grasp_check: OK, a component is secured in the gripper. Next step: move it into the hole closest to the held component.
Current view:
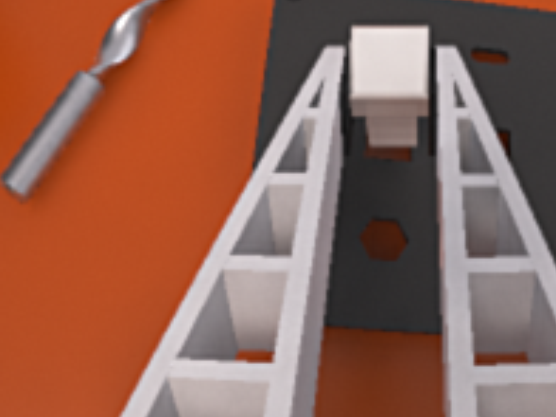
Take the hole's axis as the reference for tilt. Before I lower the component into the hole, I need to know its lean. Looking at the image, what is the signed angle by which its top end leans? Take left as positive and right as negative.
8°

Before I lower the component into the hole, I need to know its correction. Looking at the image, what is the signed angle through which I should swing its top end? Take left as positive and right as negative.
-8°

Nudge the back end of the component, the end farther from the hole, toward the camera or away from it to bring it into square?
Away from it

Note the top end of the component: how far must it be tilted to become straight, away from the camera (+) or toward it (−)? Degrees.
6°
